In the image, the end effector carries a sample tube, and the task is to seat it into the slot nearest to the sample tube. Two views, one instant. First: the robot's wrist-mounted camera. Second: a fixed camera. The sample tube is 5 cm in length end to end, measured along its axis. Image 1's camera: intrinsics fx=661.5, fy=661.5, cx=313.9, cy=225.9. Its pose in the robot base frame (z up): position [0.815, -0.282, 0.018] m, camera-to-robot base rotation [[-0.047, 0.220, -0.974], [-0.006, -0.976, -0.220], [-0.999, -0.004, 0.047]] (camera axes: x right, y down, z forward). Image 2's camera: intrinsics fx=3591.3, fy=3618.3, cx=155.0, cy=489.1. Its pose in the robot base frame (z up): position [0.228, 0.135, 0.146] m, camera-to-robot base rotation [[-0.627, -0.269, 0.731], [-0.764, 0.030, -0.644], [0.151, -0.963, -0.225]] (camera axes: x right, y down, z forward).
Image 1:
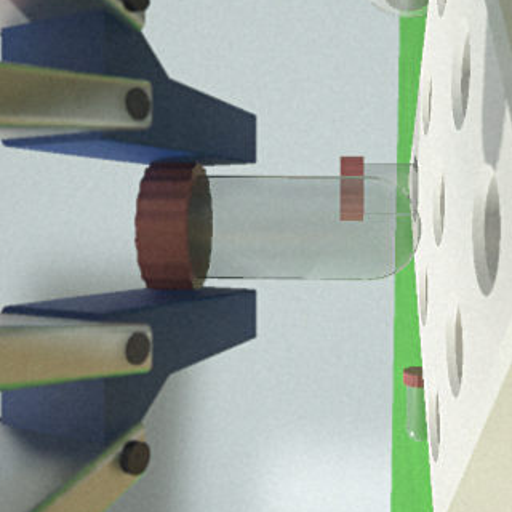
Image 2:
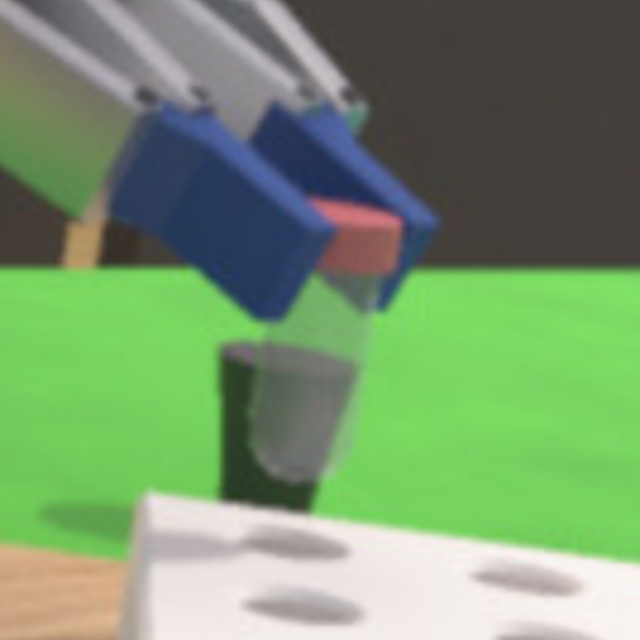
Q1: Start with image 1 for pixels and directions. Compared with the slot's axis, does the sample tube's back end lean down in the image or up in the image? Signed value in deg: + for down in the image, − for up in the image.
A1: 0

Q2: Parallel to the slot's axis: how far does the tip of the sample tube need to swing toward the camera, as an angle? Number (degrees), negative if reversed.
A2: 0
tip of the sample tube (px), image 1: (420, 229)
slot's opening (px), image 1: (484, 229)
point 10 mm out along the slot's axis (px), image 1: (430, 229)
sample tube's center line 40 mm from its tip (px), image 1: (205, 226)
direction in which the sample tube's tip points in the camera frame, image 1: [1.00, 0.01, -0.04]
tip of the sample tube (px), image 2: (294, 478)
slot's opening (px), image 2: (286, 542)
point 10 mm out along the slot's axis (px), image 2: (294, 489)
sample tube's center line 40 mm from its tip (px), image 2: (328, 264)
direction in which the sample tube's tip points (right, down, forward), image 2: [-0.15, 0.96, 0.23]
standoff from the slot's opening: 11.9 mm
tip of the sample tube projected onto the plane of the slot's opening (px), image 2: (283, 541)
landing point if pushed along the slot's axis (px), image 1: (485, 229)
